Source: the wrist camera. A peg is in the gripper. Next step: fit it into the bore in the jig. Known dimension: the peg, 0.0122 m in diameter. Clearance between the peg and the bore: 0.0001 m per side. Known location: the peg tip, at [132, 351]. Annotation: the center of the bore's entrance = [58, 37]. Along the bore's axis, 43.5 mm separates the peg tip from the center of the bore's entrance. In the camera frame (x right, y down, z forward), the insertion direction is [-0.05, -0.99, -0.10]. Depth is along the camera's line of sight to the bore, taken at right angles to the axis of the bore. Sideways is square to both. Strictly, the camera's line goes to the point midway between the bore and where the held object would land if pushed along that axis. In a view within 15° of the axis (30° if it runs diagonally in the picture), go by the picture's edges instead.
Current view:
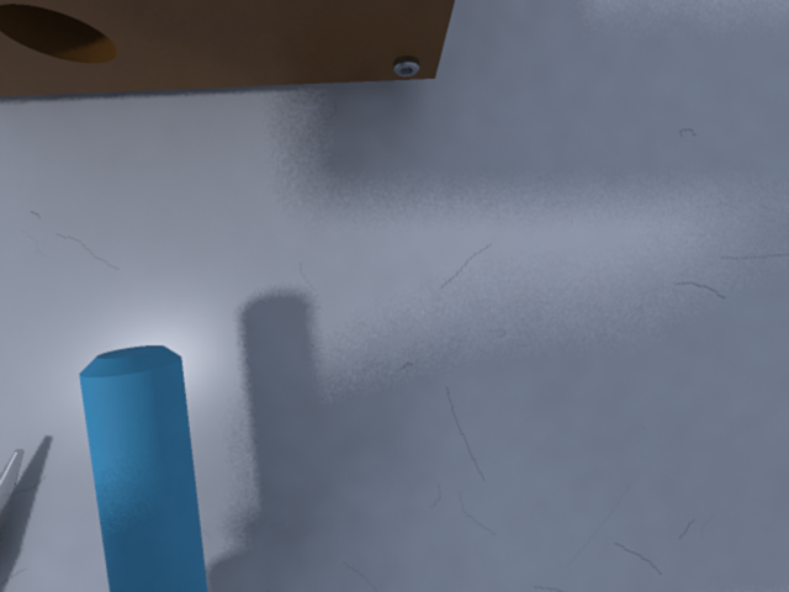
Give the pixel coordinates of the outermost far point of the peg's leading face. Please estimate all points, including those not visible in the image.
[130, 347]
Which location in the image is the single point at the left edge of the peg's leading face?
[96, 356]
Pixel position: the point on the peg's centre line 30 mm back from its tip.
[155, 540]
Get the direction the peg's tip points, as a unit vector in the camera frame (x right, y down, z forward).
[-0.05, -0.99, -0.10]
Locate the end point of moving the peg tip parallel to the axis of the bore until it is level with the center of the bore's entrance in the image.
[93, 38]
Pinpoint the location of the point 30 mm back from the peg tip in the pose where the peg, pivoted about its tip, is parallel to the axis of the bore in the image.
[155, 540]
